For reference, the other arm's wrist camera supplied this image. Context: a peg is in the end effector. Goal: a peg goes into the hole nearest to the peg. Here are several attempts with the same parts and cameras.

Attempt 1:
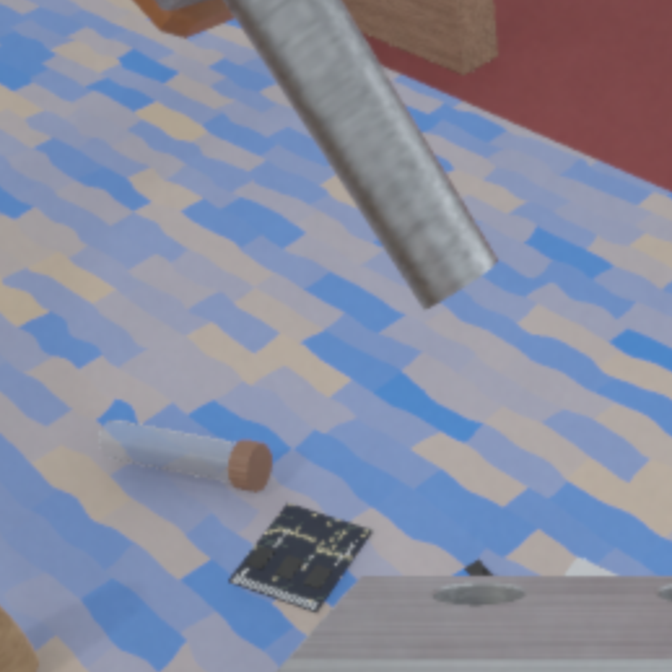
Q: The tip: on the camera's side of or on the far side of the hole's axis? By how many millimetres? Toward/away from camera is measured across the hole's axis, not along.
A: Far side, 4.1 mm
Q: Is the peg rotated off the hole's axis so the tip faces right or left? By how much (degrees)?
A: Right, 32 deg

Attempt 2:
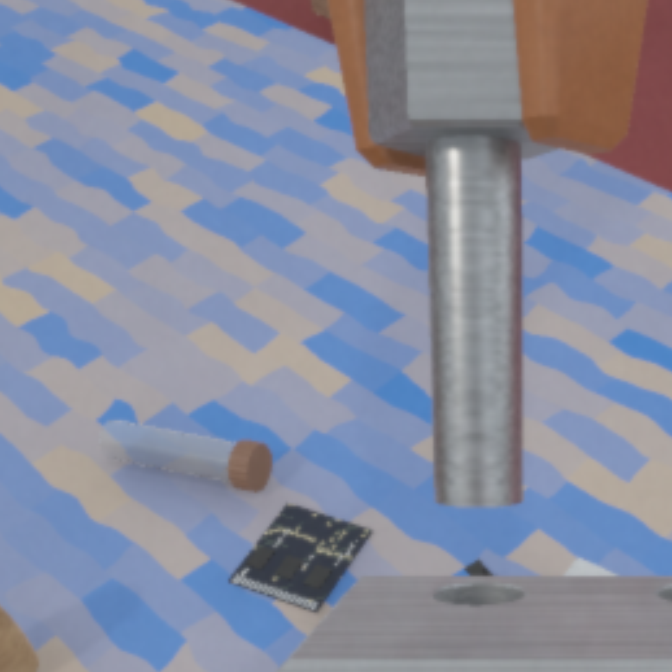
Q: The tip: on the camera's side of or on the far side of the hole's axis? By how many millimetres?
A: 0.0 mm
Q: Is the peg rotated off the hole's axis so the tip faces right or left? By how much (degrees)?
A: 0 deg

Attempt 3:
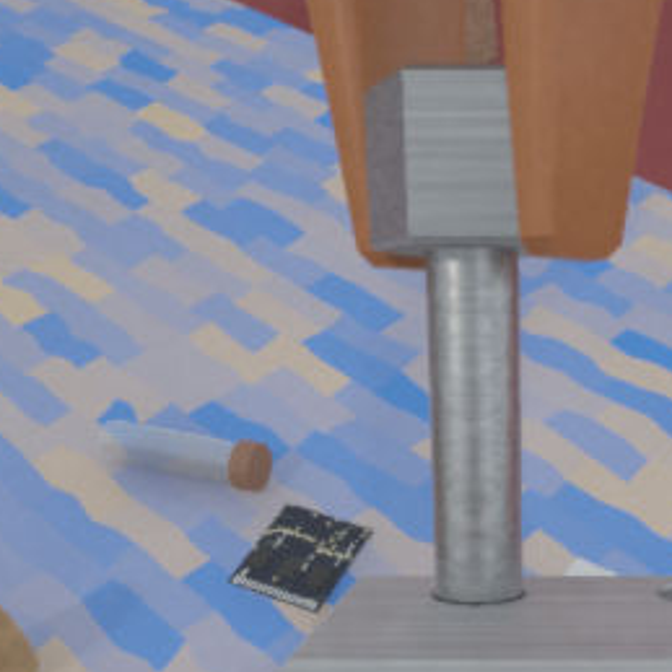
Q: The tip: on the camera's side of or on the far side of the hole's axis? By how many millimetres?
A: 0.0 mm
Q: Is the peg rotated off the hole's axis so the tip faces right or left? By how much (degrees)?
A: 0 deg

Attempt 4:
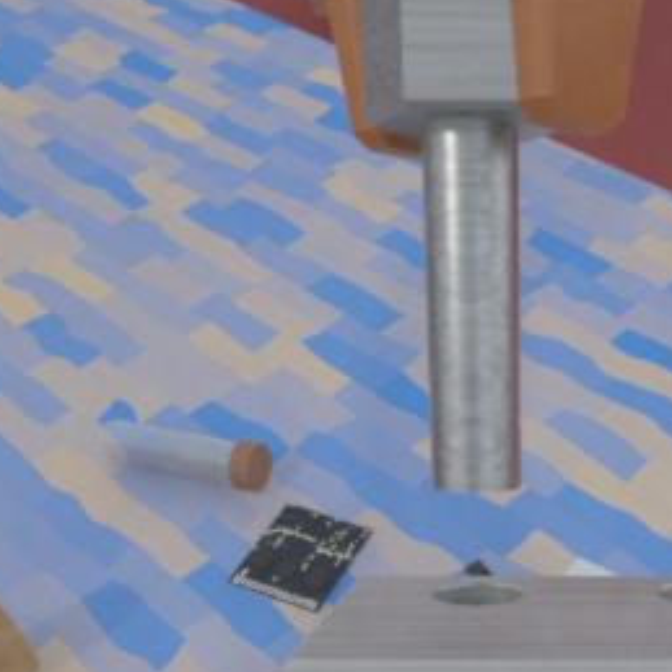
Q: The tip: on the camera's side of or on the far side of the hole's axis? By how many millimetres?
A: 0.0 mm
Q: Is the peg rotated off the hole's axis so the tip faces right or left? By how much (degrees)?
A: 0 deg

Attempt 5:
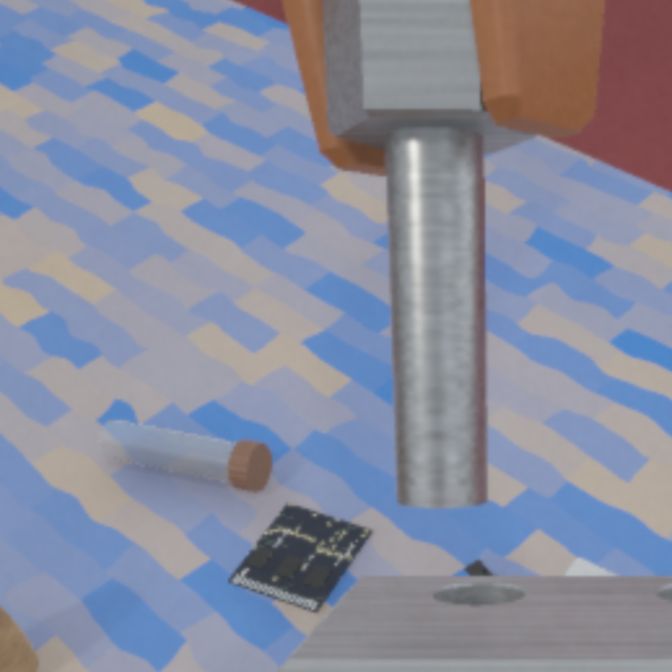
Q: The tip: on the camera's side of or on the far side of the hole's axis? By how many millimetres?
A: Camera's side, 1.9 mm
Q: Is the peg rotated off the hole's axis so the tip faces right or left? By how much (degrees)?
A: 0 deg

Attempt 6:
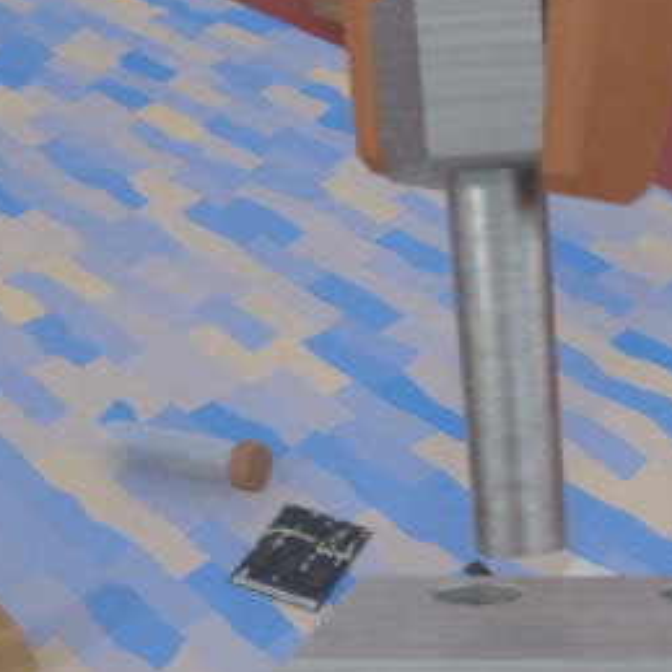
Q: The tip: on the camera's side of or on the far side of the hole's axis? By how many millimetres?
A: Camera's side, 5.9 mm
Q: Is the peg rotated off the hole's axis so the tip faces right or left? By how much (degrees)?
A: Right, 3 deg

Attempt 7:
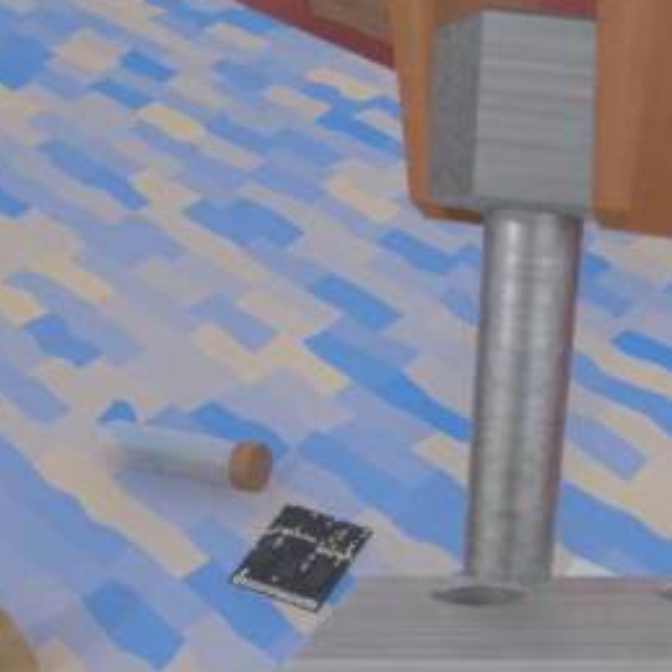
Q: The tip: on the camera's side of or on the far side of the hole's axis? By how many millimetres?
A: Camera's side, 3.7 mm
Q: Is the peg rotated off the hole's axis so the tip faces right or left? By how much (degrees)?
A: Left, 5 deg

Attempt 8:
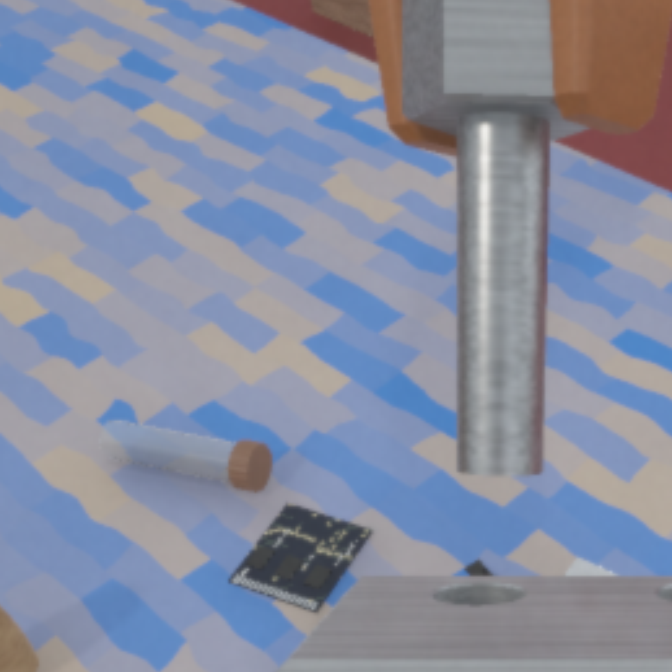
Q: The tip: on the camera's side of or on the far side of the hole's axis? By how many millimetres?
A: Far side, 2.8 mm
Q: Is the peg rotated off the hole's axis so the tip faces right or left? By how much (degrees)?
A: Left, 2 deg
